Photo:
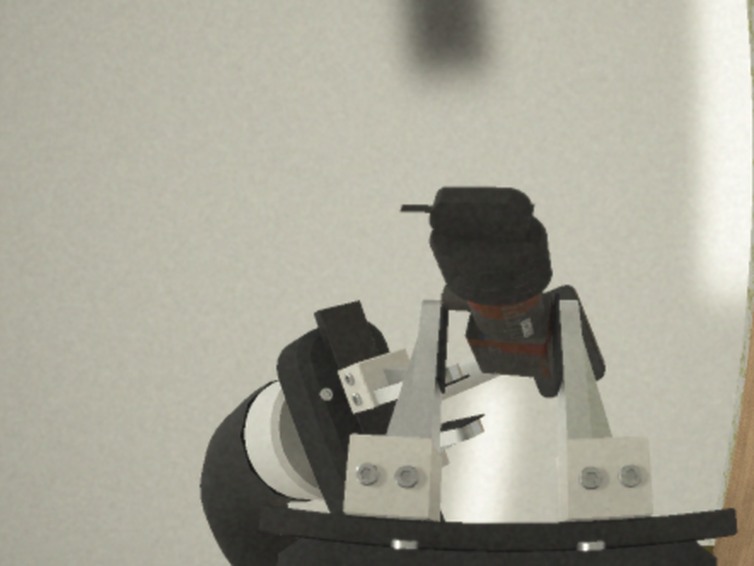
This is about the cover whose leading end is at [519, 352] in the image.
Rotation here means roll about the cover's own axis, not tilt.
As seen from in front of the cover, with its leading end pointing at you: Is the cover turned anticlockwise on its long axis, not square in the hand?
yes
